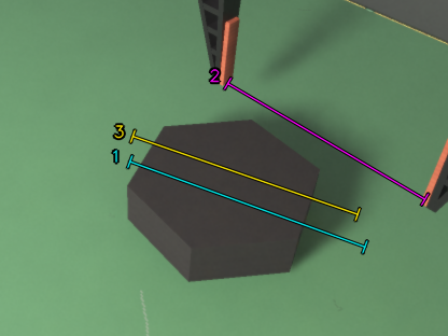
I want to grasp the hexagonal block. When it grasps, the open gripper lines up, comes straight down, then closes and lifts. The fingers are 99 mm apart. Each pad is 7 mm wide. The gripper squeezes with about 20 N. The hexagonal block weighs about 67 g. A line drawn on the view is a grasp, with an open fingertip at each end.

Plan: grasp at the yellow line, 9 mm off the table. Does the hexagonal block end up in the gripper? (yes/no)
yes
